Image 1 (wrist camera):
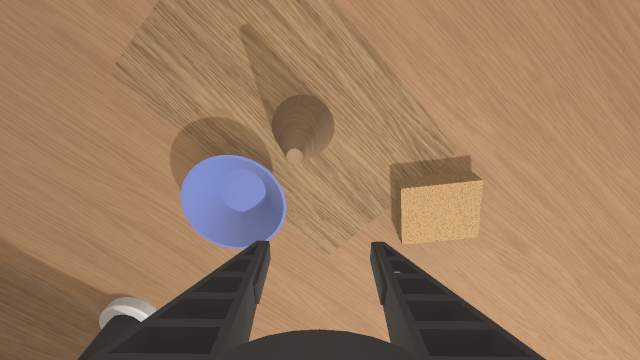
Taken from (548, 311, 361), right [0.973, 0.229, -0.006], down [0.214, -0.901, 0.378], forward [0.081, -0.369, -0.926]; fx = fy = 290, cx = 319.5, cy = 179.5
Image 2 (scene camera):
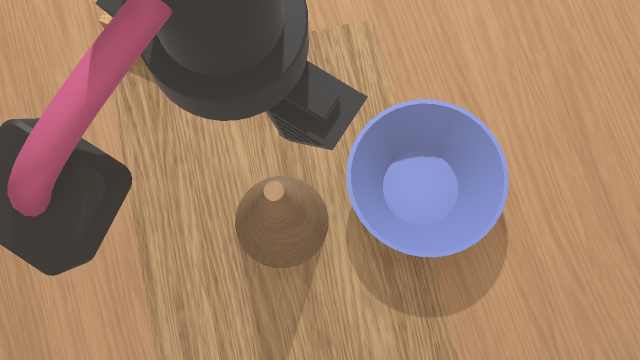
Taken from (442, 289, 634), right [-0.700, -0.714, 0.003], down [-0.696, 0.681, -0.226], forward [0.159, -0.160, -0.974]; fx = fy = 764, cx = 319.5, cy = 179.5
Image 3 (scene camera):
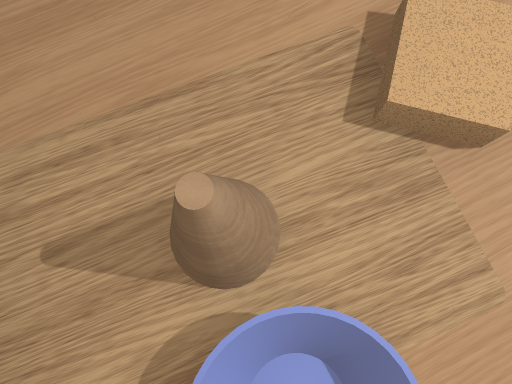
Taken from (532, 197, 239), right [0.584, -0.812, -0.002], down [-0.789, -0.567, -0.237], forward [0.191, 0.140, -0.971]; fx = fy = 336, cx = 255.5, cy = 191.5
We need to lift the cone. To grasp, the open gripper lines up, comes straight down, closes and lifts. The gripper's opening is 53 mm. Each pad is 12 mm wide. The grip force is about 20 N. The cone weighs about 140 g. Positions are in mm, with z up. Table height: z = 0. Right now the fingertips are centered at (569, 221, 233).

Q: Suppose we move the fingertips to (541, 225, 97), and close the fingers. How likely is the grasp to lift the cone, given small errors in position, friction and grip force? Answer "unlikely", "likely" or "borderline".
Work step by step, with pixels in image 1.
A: Open fingertips: (266, 154) and (322, 155)
Their height above the table: 97 mm
Way in: clear.
The fingers overlap it by 25 mm from their tips.
Width at the pads: 26 mm
Once gripped, the pads press on it about 15° from head-on.
Weight: about 140 g
Center of mass: (301, 133), 7 mm horizontally from the middle of where it's gripped
The pads can hold that.
Answer: likely

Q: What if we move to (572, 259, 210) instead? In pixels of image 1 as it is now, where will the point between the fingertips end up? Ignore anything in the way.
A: (342, 170)

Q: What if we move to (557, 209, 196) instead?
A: (299, 228)

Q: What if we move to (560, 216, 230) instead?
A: (302, 251)

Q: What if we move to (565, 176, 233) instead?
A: (297, 311)
